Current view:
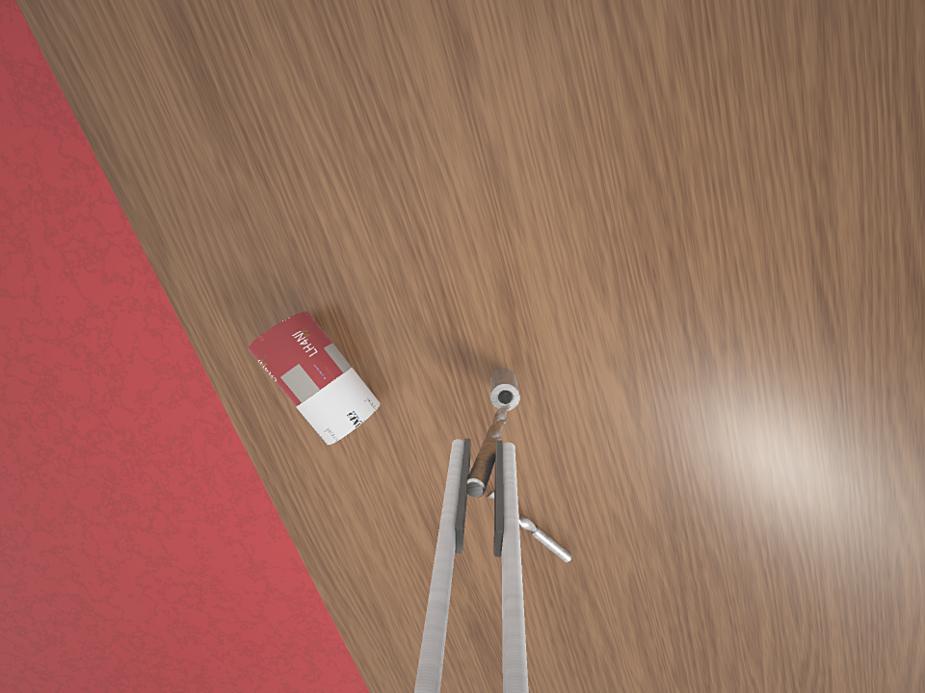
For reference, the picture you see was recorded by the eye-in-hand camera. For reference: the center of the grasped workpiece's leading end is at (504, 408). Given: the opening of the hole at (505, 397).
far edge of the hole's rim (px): (505, 404)
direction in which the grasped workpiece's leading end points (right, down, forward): [0.24, -0.22, 0.94]
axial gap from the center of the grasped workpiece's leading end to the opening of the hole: 0.6 mm
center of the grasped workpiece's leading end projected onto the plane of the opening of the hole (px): (504, 408)
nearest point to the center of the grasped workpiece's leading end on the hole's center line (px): (505, 398)
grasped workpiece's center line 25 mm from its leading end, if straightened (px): (506, 434)
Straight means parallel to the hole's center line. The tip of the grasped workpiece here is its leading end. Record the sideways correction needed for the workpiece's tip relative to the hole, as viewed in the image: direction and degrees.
Left, 10.0°
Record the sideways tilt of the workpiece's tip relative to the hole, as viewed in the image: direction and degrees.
Right, 10.0°
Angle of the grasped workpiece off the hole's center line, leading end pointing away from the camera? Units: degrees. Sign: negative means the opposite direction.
2.4
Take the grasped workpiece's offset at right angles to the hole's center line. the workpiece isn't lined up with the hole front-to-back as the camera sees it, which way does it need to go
forward, toward the camera
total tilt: 10.3°
